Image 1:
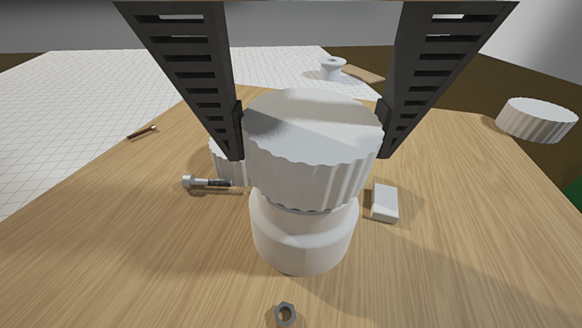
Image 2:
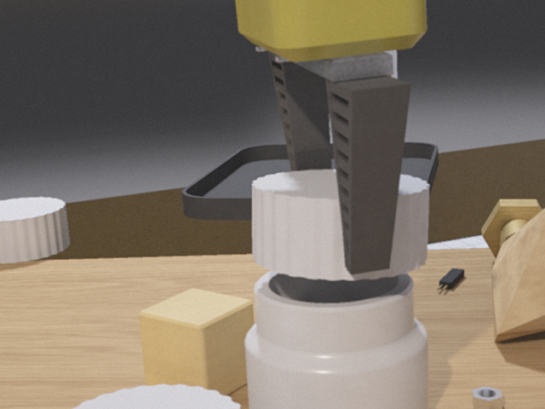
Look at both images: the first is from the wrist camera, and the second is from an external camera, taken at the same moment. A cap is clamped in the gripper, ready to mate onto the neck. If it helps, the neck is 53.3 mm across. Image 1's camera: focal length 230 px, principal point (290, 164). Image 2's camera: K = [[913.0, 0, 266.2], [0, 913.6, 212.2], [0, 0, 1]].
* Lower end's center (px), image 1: (305, 162)
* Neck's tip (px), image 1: (306, 172)
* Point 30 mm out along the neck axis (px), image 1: (311, 120)
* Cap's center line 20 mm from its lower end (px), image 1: (311, 127)
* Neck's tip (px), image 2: (333, 281)
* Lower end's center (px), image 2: (339, 256)
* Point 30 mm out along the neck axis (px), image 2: (329, 193)
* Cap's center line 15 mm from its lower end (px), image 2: (339, 212)
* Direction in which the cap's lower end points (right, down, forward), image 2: [0.00, 0.98, 0.20]
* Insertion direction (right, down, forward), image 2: [0.06, 0.97, 0.24]
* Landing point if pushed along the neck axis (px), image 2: (340, 281)
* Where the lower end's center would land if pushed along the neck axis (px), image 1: (304, 175)

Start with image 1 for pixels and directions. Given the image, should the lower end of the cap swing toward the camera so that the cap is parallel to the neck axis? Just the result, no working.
Yes

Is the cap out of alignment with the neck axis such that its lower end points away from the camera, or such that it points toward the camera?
Away

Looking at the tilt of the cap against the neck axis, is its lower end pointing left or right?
Left

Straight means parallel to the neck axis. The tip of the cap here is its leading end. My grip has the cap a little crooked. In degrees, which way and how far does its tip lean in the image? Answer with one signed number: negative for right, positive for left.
2.5°

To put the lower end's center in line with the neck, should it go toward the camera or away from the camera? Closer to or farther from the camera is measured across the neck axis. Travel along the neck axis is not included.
Away

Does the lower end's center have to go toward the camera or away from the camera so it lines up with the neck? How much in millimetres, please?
Away, 2.2 mm
